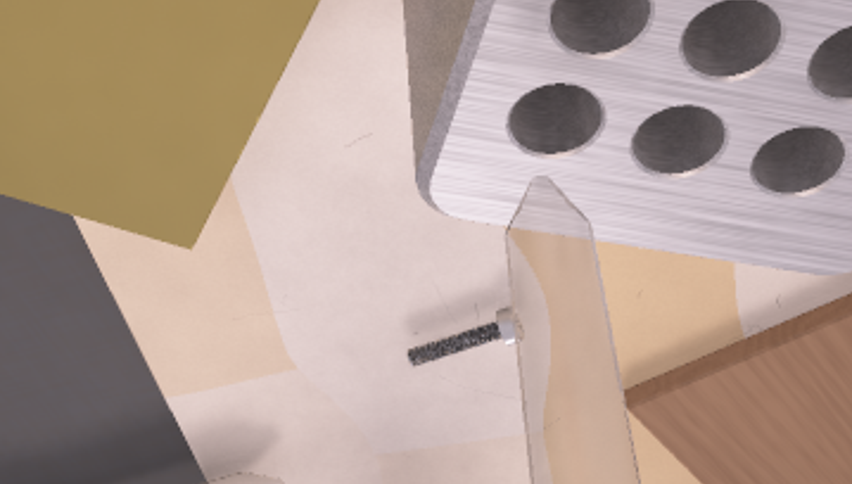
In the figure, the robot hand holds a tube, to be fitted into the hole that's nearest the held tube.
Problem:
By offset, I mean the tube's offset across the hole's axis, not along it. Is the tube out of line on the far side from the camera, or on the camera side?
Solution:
On the far side from the camera, 1.5 mm.

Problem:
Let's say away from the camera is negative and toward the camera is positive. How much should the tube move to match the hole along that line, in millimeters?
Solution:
+1.5 mm

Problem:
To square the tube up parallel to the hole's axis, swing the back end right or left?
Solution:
right

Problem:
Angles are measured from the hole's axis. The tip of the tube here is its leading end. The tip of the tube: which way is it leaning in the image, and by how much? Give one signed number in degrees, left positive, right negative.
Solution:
-2°
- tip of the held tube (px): [540, 182]
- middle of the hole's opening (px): [556, 121]
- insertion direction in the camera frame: [0.00, -0.61, 0.79]
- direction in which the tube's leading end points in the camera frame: [0.03, -0.60, 0.80]
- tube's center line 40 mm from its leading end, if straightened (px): [594, 457]
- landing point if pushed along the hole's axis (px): [531, 135]
